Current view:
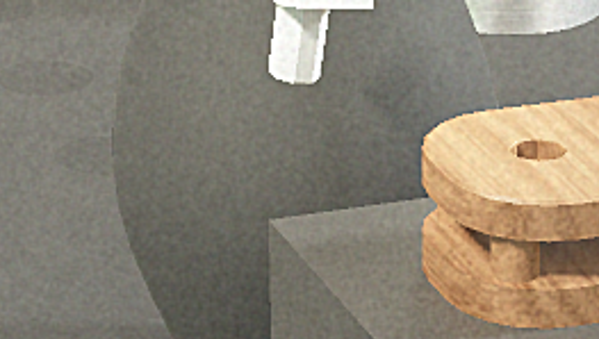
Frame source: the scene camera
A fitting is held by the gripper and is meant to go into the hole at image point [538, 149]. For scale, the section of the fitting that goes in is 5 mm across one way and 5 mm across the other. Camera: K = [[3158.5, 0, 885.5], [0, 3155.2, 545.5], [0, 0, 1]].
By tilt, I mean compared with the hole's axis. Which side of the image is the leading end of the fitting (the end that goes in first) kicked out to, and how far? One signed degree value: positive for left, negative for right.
8.5°

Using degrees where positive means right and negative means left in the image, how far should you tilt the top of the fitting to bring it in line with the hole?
-8.5°

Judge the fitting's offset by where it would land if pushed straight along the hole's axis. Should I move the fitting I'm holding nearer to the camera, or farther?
I should move it nearer.

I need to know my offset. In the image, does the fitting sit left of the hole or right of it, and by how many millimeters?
Left of it, 25.6 mm

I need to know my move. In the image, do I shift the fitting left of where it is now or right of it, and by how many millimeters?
Right of it, 25.6 mm

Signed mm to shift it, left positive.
-25.6 mm
